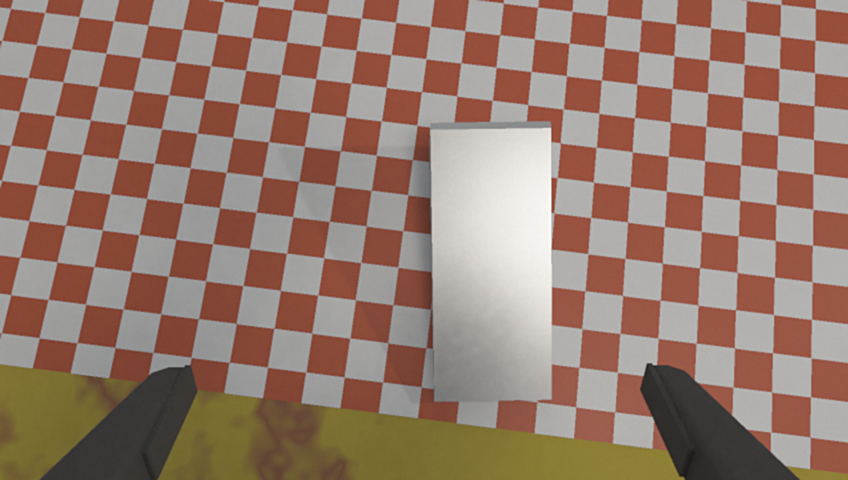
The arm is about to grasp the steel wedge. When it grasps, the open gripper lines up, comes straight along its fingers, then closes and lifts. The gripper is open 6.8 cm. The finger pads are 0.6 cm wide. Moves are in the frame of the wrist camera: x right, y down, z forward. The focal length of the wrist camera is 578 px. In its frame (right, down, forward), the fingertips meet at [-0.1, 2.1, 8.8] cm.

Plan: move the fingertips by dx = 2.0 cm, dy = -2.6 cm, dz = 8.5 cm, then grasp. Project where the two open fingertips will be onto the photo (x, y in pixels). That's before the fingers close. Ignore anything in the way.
[373, 222] and [601, 222]

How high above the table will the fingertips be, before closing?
0.3 cm

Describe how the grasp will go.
It's held firmly, and lifts cleanly.
